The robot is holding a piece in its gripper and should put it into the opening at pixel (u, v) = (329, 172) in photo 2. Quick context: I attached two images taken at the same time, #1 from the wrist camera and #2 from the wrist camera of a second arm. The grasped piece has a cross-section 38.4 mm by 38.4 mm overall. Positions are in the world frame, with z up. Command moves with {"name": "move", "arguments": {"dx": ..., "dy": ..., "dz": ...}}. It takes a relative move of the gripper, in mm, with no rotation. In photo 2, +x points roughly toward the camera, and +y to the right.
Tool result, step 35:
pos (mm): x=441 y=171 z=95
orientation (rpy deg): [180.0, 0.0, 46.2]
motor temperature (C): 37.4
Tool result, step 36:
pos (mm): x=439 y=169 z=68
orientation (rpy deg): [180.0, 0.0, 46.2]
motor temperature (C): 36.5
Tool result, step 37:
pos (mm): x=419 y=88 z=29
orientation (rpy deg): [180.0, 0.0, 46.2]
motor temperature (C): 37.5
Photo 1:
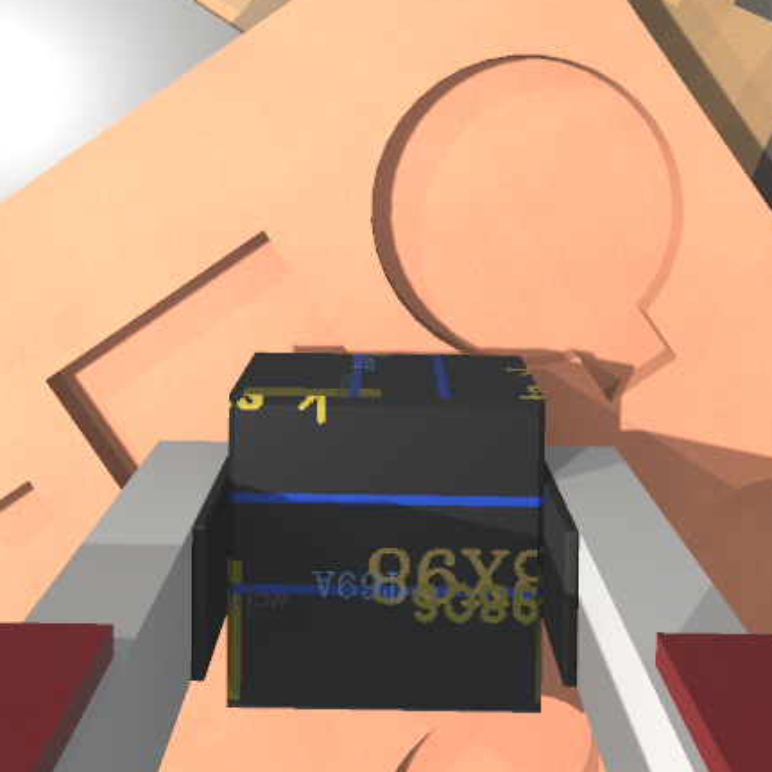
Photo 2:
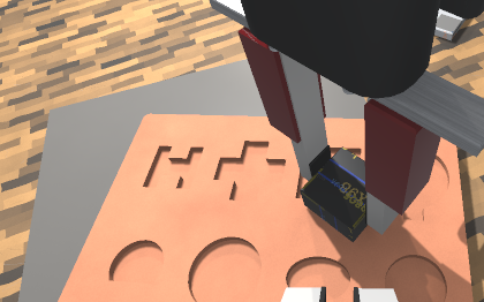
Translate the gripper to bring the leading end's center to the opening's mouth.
{"name": "move", "arguments": {"dx": -23, "dy": -11, "dz": -2}}

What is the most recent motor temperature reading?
37.5 C

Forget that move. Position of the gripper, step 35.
x=441 y=171 z=95

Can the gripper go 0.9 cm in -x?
{"name": "move", "arguments": {"dx": -9, "dy": 0, "dz": 0}}
